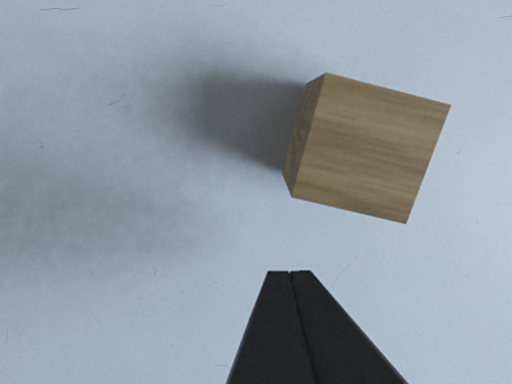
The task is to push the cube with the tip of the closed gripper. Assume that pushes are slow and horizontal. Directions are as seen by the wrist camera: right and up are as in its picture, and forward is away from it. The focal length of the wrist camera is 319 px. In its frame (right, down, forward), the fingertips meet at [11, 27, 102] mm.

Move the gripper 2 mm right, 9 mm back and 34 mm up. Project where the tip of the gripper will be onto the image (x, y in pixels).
[298, 167]

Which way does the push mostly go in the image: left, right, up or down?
up

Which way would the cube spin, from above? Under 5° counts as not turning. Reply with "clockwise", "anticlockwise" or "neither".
clockwise
